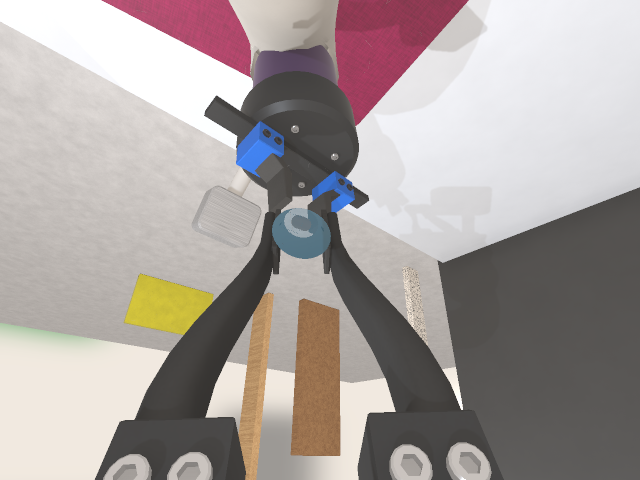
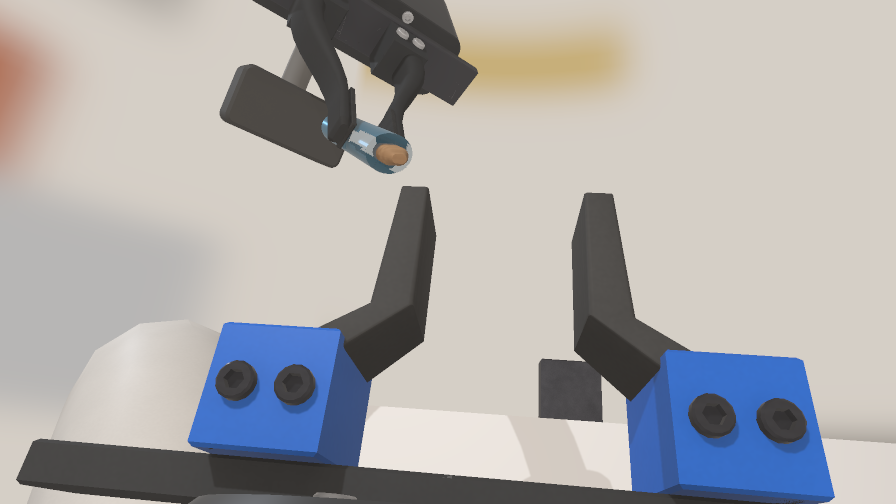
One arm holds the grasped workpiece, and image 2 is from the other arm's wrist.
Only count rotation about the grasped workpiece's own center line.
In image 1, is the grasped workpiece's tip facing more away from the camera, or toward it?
away
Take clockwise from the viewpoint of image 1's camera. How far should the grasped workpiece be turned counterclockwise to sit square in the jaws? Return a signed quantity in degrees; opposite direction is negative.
+21
